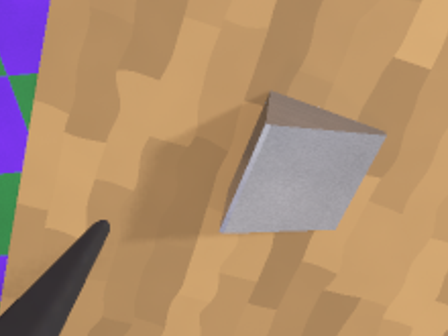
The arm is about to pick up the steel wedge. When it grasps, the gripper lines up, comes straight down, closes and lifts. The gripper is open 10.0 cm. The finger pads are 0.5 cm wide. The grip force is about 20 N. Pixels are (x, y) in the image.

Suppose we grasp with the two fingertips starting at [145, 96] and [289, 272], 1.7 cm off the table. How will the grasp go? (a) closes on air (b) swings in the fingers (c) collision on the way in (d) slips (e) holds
d
